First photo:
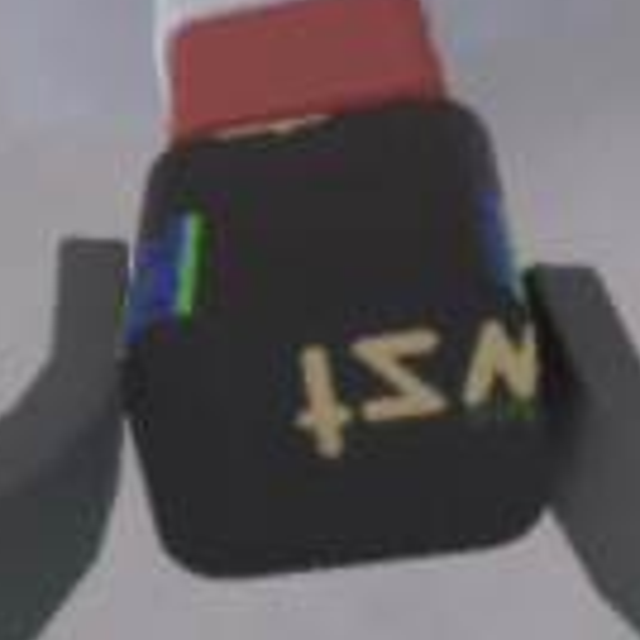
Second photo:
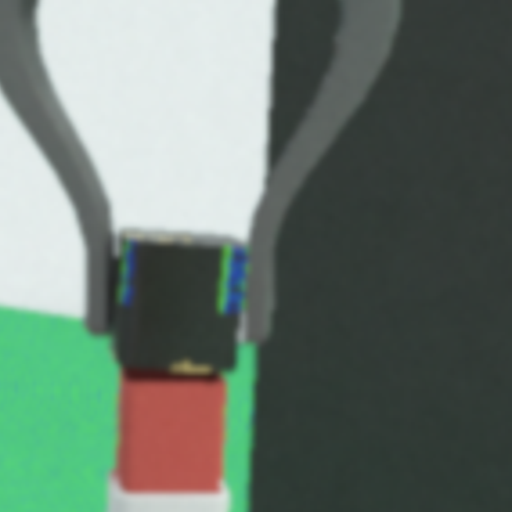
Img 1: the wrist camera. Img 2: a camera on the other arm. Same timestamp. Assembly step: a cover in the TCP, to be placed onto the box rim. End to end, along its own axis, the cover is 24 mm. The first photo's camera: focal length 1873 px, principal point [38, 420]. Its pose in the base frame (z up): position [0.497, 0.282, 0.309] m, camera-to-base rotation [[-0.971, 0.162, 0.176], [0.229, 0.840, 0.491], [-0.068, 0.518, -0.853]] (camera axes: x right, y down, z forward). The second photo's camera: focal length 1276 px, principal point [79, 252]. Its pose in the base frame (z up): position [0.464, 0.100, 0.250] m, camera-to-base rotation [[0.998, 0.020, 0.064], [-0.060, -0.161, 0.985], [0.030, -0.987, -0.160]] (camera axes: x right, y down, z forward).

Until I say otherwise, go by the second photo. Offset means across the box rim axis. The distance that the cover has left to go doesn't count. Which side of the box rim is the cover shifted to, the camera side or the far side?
The far side, 1.8 mm.

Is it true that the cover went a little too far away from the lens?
Yes

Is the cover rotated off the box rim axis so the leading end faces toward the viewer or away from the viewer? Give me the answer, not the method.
Toward

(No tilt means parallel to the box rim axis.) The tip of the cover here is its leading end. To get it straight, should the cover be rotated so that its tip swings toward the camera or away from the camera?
Away from the camera

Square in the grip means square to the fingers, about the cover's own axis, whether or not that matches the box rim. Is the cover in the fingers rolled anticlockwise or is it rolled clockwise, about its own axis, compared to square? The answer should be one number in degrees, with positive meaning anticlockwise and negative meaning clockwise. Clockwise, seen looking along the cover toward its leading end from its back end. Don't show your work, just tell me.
+16

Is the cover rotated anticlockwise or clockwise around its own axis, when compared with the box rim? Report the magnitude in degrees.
0°
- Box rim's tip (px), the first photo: [321, 206]
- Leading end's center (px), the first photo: [328, 243]
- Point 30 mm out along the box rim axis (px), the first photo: [353, 429]
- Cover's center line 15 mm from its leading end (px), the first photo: [332, 354]
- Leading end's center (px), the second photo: [171, 360]
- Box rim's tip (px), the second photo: [172, 373]
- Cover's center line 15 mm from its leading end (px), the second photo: [178, 284]
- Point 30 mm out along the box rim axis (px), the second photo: [178, 220]
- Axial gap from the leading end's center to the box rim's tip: 2.2 mm
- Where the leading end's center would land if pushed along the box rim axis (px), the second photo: [170, 371]
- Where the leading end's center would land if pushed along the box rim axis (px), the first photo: [326, 229]
